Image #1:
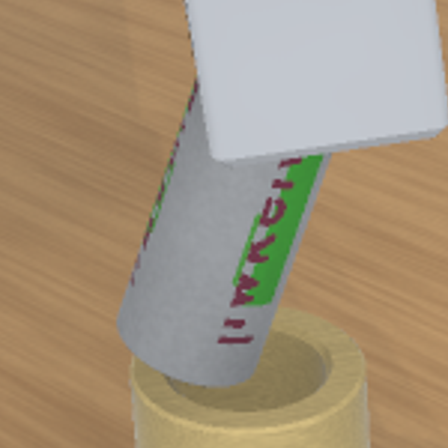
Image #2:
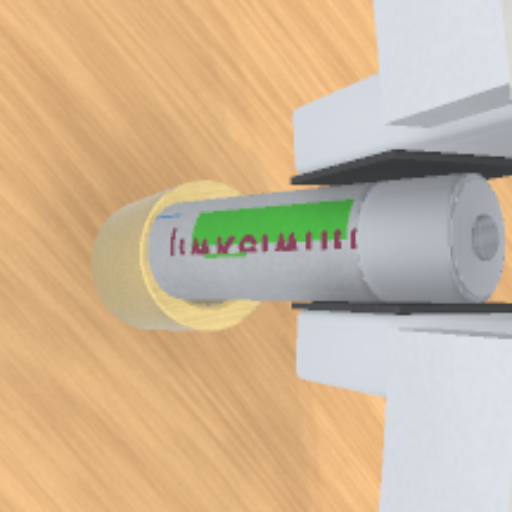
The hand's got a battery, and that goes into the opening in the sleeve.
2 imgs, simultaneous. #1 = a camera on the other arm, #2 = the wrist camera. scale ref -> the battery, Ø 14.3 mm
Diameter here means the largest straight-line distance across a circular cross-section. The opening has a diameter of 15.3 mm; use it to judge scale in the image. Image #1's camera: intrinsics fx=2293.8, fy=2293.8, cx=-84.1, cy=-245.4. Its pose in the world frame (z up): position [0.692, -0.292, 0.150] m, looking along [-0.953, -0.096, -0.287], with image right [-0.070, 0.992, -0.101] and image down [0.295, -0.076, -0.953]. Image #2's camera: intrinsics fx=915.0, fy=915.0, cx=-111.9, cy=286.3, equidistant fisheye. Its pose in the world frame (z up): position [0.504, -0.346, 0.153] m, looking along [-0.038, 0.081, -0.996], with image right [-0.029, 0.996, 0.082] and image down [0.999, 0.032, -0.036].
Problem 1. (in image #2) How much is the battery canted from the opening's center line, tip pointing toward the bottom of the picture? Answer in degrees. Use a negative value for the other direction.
-5
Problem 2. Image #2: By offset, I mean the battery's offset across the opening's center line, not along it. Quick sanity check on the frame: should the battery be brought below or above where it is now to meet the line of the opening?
Below
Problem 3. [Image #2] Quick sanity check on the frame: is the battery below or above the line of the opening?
Above
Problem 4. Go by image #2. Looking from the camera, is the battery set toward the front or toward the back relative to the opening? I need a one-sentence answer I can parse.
It is set toward the front.
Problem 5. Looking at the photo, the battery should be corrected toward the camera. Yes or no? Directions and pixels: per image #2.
No
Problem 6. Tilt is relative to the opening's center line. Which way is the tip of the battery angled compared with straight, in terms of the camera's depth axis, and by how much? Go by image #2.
Toward the camera, 20°
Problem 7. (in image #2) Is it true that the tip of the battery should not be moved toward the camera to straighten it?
Yes
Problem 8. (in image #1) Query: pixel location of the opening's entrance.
[246, 363]
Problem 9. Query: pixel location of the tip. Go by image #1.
[185, 344]
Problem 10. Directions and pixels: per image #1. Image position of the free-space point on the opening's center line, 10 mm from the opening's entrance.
[240, 273]
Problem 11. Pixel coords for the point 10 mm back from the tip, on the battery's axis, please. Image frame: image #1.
[214, 259]
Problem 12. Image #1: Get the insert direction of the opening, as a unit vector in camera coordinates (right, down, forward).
[0.10, 0.95, 0.29]
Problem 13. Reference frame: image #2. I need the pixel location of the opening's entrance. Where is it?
[210, 255]
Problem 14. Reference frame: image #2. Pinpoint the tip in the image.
[181, 250]
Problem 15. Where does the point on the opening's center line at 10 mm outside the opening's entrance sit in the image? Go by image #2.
[239, 250]
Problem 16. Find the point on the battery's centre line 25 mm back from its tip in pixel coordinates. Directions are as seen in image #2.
[312, 245]
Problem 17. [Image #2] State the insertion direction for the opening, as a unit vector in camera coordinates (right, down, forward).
[-0.08, 0.04, 1.00]
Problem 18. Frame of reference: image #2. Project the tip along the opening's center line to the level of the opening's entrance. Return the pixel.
[175, 252]
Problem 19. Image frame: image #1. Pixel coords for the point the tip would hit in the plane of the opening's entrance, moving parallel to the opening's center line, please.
[187, 365]
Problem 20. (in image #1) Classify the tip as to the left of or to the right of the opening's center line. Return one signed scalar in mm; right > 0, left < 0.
-5.8
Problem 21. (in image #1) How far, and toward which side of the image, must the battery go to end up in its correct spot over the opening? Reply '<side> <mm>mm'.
right 5.8mm
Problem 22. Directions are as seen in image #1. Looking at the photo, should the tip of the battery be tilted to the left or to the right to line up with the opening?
To the right.
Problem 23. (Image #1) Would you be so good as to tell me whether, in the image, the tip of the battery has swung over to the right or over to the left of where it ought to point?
It has swung 20° over to the left.
